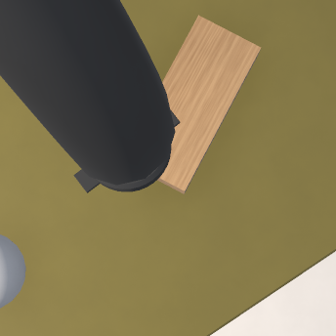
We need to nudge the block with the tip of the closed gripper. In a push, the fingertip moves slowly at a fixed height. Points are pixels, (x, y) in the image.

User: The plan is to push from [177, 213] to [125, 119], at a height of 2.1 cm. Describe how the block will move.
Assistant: It slides, and turns clockwise by about 30° (seen from above).
